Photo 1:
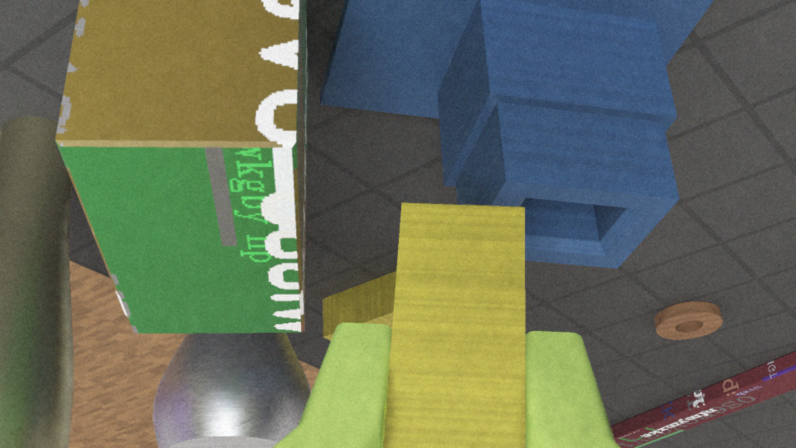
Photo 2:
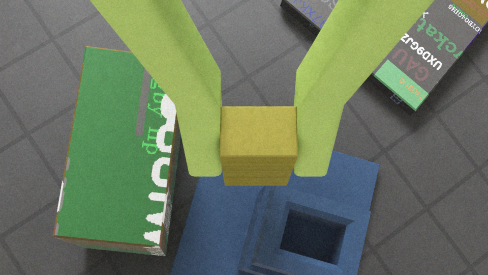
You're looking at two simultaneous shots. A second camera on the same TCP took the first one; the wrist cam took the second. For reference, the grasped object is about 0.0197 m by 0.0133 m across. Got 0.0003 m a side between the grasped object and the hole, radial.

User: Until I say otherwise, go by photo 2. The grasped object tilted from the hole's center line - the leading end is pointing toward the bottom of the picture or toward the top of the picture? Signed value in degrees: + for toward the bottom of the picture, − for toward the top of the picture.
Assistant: 1
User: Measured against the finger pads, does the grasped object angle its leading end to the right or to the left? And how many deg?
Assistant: 0 deg
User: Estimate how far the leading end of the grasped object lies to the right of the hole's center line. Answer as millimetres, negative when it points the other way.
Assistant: -21.1
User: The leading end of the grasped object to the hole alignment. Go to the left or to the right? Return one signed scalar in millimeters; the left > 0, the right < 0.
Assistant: -21.1
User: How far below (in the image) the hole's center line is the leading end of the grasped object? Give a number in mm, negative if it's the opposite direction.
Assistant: -21.7
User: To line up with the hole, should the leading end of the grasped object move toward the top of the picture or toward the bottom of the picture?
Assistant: Down
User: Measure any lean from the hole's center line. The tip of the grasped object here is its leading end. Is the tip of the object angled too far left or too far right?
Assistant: Too far right
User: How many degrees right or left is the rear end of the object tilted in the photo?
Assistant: 6° left.
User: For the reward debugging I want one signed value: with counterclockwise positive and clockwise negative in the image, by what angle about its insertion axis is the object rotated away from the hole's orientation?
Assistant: 15°
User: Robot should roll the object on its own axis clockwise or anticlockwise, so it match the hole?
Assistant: clockwise
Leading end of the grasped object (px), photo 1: (462, 225)
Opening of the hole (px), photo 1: (566, 228)
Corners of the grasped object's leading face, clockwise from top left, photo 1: (401, 201), (524, 205), (518, 248), (404, 243)
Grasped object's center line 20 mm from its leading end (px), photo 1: (458, 334)
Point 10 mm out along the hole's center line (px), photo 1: (572, 274)
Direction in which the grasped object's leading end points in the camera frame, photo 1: [0.07, -0.84, 0.53]
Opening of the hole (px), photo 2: (314, 236)
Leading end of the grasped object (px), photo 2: (255, 165)
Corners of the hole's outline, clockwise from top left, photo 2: (290, 208), (348, 224), (338, 265), (280, 248)
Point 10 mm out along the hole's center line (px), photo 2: (321, 234)
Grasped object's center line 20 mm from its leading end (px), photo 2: (256, 150)
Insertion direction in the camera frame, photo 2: [-0.10, 0.23, 0.97]
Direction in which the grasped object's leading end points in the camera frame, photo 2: [0.00, 0.25, 0.97]
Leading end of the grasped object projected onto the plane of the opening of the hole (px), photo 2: (251, 171)
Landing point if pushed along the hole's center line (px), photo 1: (457, 170)
